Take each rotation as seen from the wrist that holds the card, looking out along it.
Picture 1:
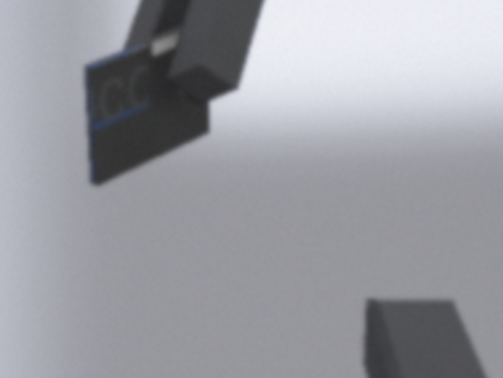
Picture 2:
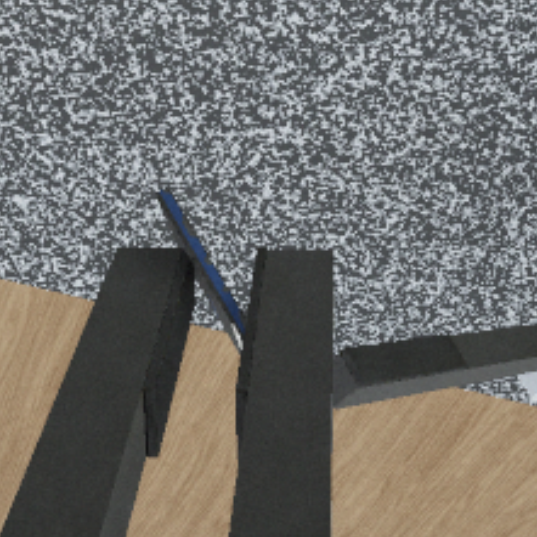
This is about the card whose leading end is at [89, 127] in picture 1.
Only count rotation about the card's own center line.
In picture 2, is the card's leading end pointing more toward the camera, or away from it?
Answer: Away
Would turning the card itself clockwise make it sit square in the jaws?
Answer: Yes
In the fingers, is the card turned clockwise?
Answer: No
